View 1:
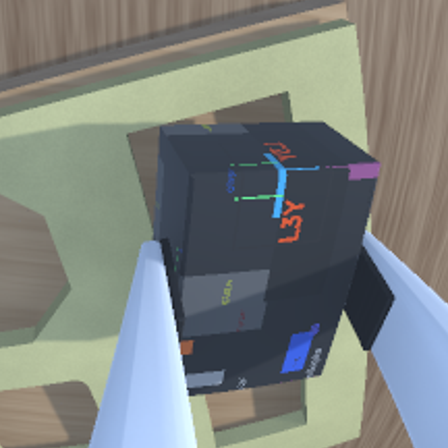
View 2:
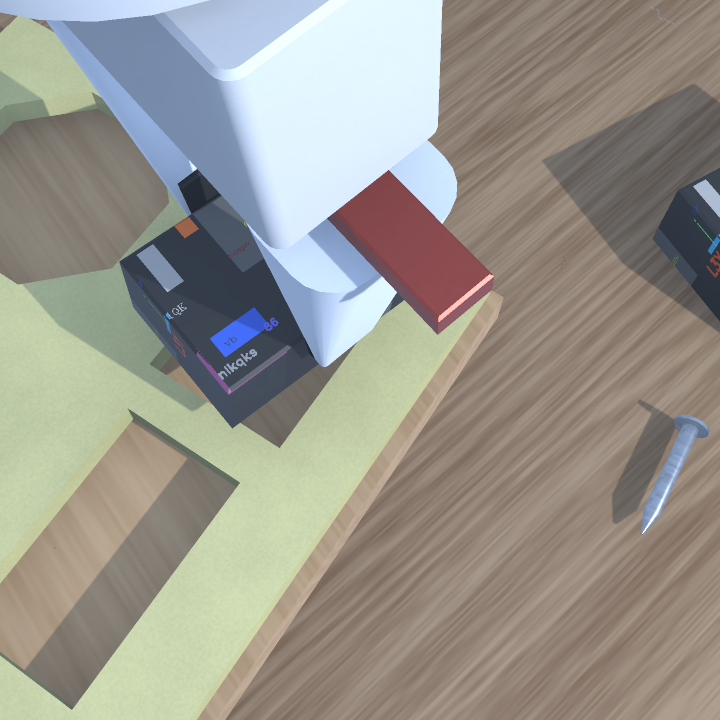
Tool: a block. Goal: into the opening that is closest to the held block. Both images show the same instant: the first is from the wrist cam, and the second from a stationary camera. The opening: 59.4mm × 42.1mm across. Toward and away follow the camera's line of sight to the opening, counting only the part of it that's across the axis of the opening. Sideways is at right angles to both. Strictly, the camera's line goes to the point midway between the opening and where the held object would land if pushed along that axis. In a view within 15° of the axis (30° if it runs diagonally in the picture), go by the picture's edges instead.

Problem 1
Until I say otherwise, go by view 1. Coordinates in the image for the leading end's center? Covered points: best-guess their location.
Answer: (231, 231)

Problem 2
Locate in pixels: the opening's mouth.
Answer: (228, 213)

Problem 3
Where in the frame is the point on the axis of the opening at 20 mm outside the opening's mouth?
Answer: (246, 255)

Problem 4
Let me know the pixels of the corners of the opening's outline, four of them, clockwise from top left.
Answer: (126, 133), (288, 90), (309, 275), (174, 312)

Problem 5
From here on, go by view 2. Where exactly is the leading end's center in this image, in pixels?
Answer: (273, 303)

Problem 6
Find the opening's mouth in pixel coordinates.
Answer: (279, 319)

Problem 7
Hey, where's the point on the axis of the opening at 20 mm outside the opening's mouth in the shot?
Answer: (274, 284)

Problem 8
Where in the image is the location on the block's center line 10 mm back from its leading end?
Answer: (273, 286)

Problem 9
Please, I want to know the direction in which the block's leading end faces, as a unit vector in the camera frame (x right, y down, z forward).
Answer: [-0.09, 0.36, 0.93]

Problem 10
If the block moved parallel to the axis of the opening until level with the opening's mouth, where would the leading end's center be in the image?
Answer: (276, 317)

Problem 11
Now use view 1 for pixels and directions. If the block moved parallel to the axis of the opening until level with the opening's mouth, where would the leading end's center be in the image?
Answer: (224, 214)

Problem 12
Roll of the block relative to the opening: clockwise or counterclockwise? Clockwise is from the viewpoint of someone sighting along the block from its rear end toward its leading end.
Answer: Clockwise

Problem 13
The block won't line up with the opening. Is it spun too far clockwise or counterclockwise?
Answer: It's spun 16° too far clockwise.

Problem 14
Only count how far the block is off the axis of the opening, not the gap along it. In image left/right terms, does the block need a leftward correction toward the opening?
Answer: No

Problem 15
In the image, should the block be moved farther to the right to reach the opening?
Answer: Yes

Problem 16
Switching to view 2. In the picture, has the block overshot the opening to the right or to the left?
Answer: It has overshot to the left.

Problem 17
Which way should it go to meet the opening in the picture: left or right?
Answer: Right
